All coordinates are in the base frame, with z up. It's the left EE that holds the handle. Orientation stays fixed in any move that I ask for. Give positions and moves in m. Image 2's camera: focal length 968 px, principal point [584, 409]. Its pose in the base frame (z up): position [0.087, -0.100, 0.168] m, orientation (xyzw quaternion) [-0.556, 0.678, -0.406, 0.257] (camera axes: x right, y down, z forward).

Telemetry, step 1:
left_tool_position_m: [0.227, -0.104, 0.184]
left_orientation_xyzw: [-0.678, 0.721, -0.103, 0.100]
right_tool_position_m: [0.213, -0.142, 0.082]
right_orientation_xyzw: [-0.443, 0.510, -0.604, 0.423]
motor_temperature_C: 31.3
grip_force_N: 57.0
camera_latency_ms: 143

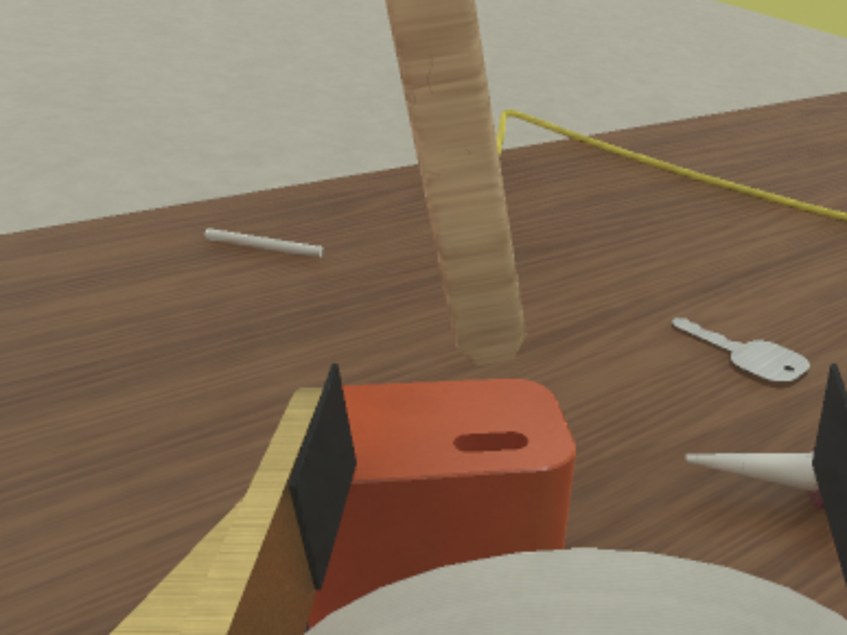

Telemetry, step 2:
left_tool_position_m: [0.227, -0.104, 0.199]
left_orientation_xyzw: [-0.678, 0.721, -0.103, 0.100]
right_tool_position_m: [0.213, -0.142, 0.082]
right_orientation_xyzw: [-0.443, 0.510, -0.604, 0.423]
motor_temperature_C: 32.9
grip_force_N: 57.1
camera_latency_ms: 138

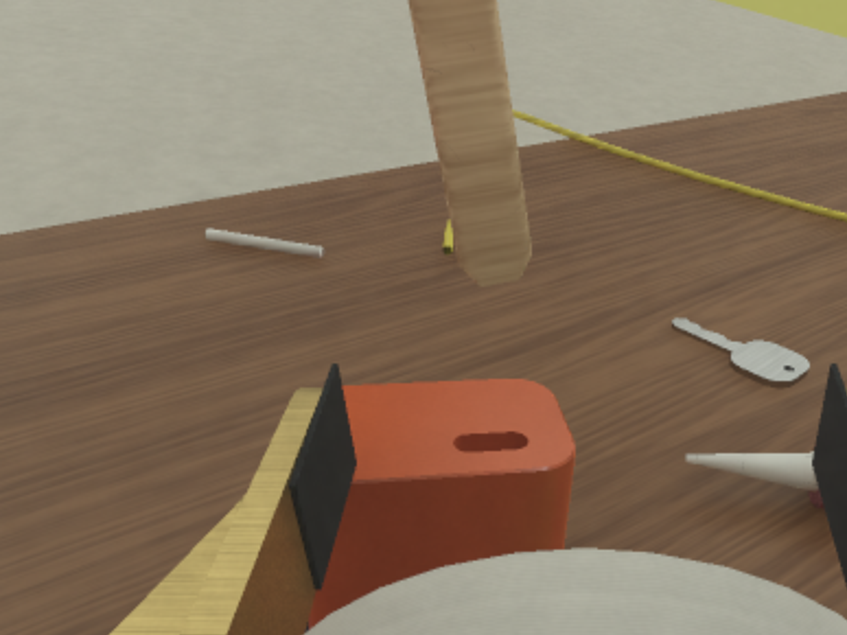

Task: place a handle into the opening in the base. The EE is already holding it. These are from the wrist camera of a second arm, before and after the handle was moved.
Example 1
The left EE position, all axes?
[0.227, -0.104, 0.199]
